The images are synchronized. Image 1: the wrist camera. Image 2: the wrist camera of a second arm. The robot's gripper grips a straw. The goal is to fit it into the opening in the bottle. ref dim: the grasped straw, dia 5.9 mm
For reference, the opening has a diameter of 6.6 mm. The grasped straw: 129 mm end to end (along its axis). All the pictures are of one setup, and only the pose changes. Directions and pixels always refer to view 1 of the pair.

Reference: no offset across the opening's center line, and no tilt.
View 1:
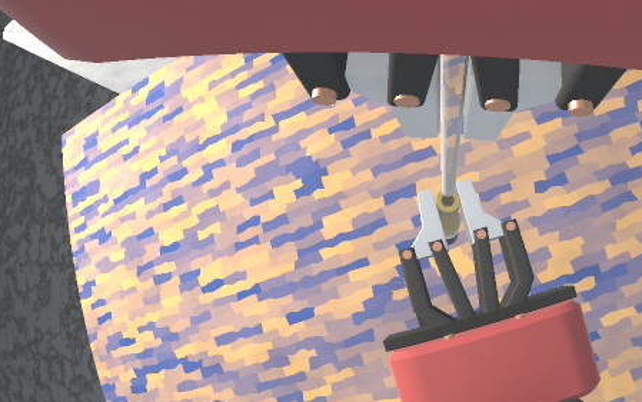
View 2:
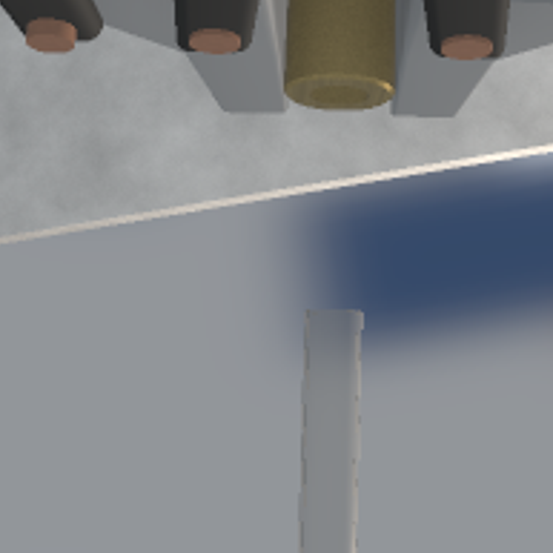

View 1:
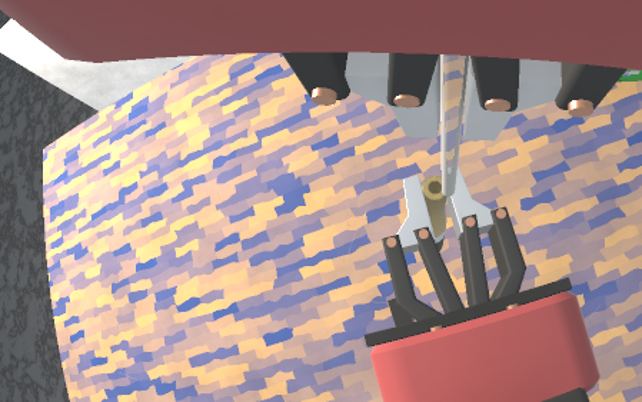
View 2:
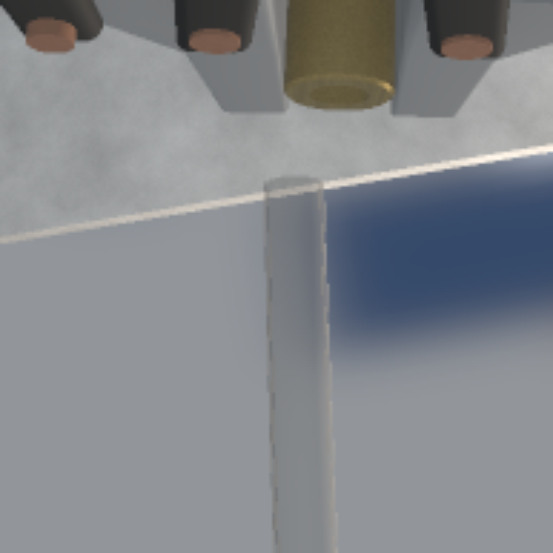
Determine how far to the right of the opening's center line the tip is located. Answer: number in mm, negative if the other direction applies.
6.2
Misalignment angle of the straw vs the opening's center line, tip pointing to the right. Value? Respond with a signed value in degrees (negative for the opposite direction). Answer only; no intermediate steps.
1.6
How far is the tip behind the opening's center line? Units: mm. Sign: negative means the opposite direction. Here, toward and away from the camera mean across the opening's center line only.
-4.3
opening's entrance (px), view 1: (435, 187)

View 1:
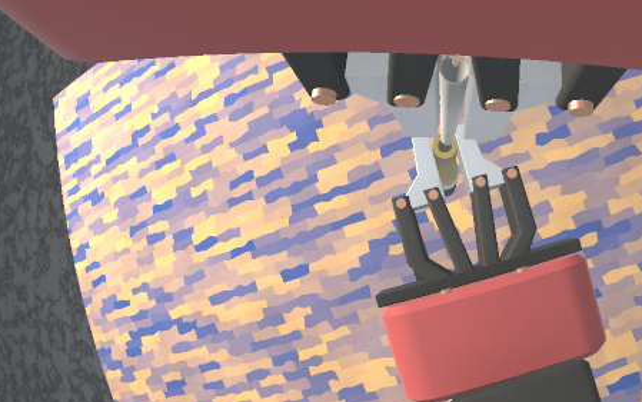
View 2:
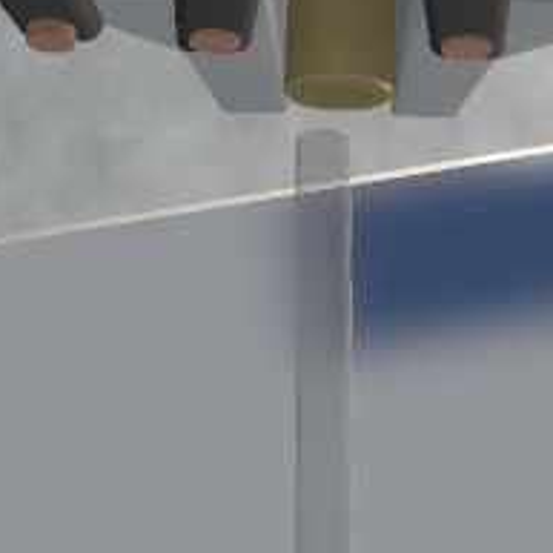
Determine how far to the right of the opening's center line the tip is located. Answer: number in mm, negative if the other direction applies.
1.2
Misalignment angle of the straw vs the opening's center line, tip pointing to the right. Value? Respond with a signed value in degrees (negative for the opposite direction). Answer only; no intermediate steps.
-0.1
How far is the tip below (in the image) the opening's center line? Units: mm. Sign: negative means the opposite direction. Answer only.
-2.1
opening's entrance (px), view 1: (444, 145)

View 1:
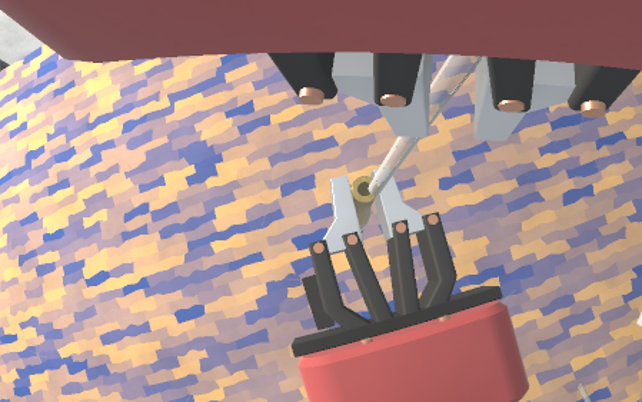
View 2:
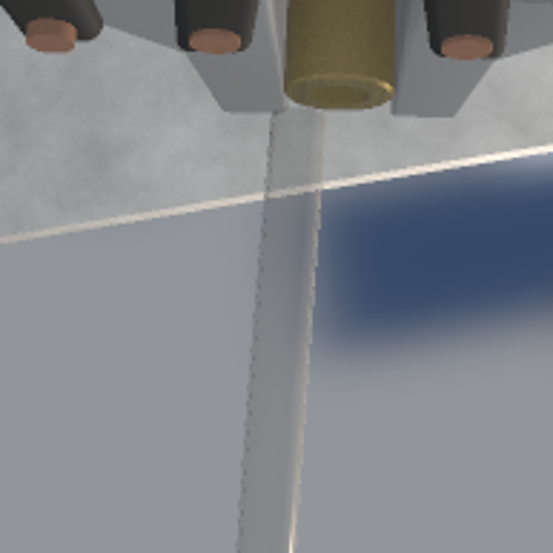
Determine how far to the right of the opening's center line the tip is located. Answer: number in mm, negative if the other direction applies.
4.3
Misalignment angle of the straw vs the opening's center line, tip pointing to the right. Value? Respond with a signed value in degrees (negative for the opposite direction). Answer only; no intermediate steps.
-2.7
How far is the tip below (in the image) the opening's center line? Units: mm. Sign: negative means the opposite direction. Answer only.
0.1
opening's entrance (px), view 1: (364, 189)

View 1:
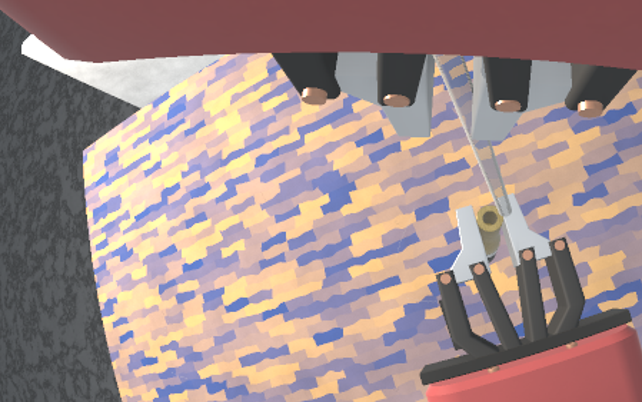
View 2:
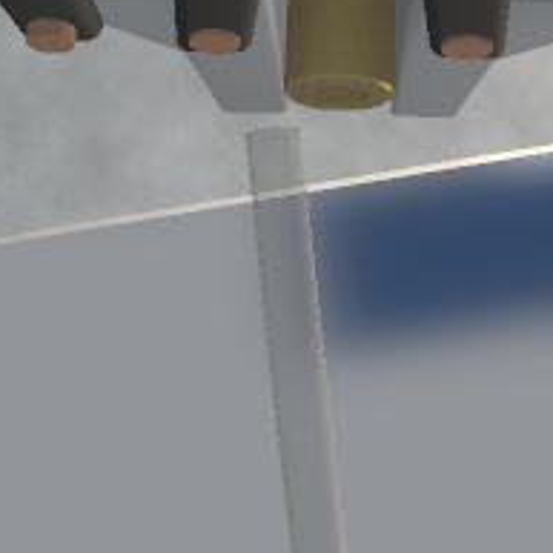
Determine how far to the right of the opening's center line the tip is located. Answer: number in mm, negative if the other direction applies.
6.6
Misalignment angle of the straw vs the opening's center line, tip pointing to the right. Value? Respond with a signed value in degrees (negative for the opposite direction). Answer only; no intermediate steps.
9.1
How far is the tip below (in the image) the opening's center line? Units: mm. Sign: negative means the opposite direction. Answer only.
-2.6
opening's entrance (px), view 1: (489, 218)

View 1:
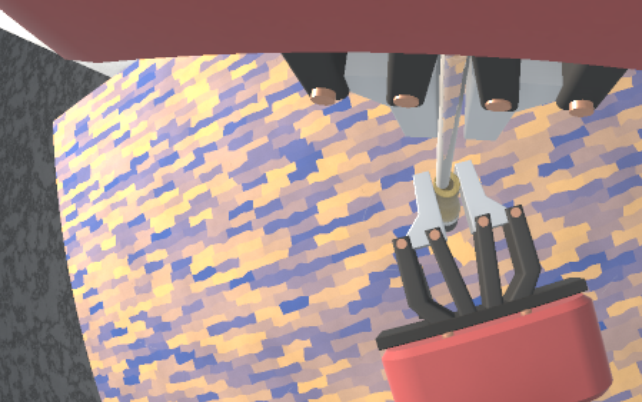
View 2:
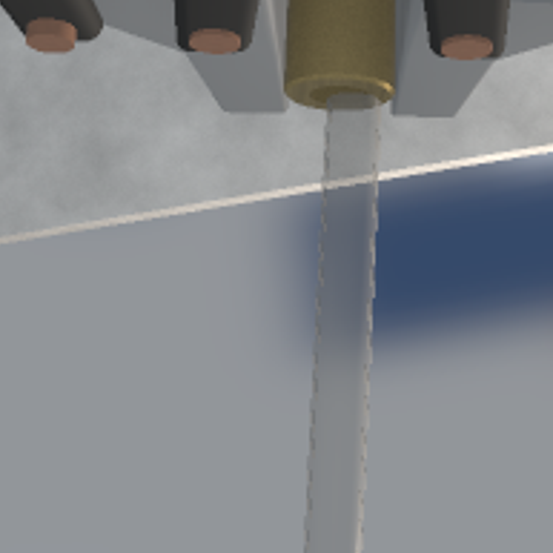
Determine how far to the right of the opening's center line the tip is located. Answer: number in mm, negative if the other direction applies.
-1.9
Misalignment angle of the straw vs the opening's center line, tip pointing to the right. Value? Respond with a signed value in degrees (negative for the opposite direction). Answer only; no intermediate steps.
-1.4
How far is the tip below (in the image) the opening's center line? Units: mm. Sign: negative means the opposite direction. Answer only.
-0.8
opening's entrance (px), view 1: (446, 184)
